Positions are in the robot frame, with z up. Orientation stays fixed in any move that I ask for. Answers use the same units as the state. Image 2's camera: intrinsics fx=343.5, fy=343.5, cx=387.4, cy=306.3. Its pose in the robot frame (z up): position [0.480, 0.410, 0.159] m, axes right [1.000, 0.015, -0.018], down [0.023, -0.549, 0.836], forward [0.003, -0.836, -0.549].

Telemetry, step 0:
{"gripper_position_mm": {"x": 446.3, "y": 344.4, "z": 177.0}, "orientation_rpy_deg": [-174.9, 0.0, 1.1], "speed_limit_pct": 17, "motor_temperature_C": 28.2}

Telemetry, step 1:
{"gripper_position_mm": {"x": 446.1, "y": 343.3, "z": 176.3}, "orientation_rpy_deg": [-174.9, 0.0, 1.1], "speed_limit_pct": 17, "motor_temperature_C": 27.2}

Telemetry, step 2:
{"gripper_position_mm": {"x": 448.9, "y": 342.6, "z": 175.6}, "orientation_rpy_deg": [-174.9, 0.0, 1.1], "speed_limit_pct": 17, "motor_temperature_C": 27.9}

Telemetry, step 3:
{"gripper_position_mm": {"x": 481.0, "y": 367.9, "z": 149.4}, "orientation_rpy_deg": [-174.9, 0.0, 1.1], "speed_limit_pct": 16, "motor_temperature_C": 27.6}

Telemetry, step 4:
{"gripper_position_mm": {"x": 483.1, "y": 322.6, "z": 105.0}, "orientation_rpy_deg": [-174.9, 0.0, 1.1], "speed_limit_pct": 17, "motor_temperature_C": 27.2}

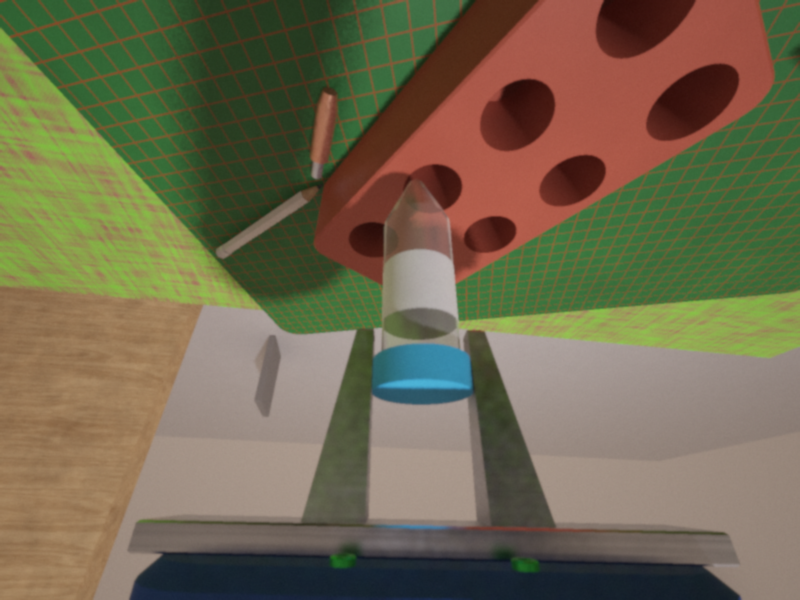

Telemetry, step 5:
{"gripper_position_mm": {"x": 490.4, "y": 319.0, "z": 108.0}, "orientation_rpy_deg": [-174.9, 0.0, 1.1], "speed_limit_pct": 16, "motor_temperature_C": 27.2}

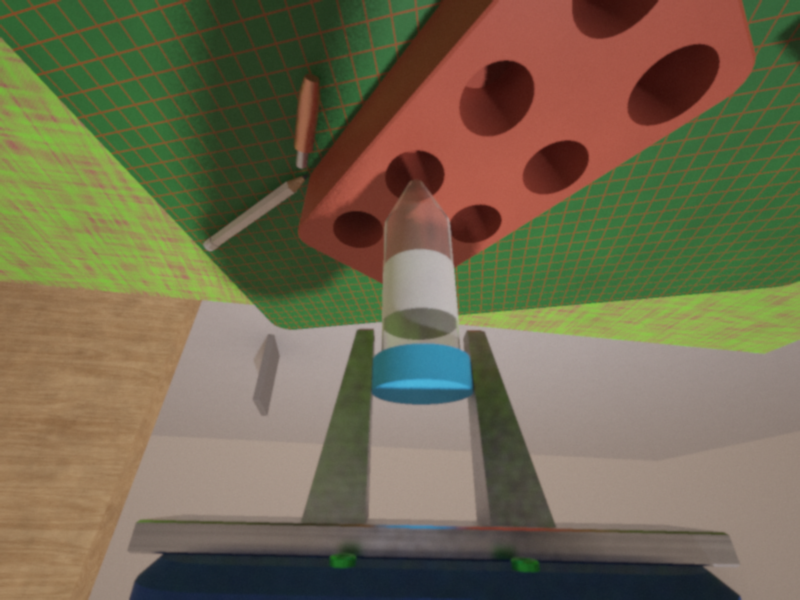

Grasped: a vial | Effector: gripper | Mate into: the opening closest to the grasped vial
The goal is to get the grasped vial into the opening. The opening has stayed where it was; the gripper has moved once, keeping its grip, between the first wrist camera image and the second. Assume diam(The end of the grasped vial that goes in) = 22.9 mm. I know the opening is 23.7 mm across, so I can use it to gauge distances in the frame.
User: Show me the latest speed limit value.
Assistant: 16%
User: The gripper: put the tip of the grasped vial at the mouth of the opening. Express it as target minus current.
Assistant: {"x": -0.1, "y": -1.2, "z": -6.4}
